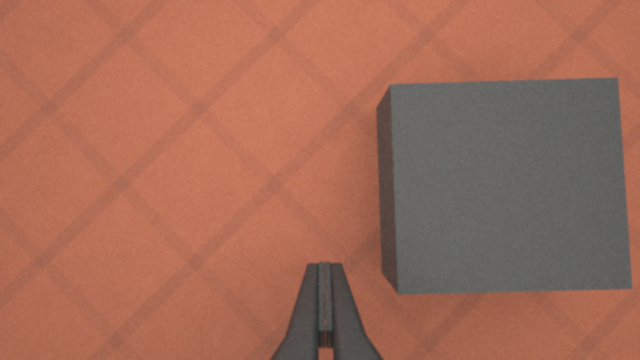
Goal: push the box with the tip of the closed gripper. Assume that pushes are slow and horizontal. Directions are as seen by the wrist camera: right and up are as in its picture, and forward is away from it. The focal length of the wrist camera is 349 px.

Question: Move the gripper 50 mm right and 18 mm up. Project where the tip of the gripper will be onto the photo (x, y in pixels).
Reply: [456, 223]

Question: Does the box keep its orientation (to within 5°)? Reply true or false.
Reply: false

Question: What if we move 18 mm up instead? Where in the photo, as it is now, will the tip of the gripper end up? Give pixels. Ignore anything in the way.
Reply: [324, 222]

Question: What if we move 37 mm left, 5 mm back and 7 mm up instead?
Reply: [223, 255]
